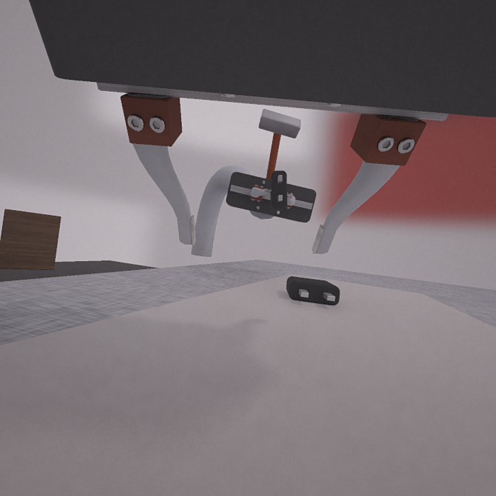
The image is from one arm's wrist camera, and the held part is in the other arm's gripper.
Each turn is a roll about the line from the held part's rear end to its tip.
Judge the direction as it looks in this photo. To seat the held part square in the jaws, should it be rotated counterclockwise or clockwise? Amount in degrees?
14° clockwise
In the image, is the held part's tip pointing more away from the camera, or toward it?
toward
